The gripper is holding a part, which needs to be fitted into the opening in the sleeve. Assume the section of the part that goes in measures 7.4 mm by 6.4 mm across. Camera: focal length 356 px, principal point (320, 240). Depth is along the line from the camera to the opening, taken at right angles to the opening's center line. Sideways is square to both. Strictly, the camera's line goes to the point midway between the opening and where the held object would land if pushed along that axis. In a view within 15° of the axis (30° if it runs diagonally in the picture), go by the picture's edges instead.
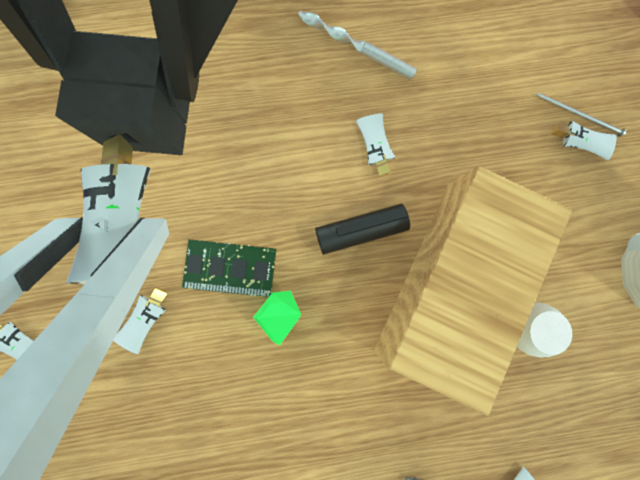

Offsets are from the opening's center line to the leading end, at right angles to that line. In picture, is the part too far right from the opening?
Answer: No

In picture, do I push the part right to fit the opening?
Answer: Yes

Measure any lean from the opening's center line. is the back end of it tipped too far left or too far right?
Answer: right

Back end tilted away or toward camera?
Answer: toward

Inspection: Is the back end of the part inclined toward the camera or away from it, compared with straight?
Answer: The back end is inclined 12° toward the camera.

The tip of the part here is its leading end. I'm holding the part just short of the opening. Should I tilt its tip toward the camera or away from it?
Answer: Toward the camera.
